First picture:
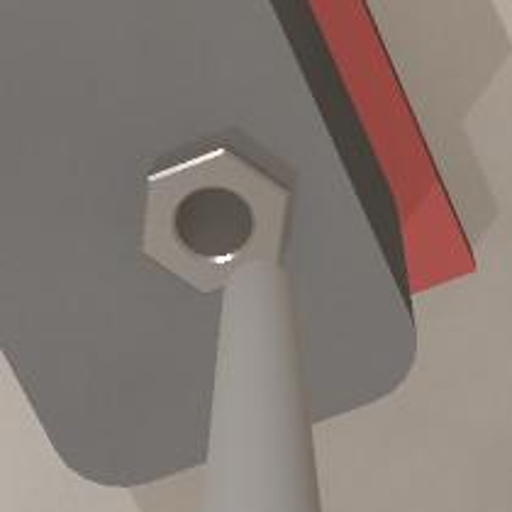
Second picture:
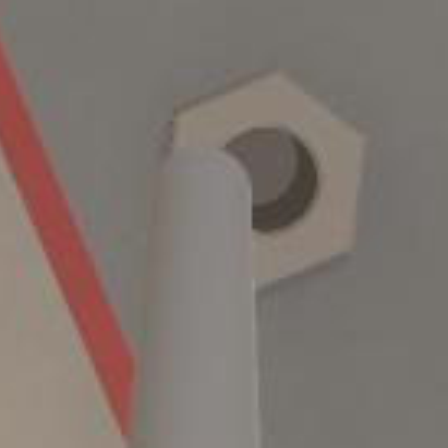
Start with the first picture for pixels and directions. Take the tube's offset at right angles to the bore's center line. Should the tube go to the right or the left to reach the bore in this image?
The left
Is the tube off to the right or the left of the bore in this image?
The right
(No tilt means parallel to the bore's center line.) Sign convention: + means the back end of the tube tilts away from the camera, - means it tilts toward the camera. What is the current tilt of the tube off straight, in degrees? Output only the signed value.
-17.5
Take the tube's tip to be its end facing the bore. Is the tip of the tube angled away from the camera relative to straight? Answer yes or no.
yes
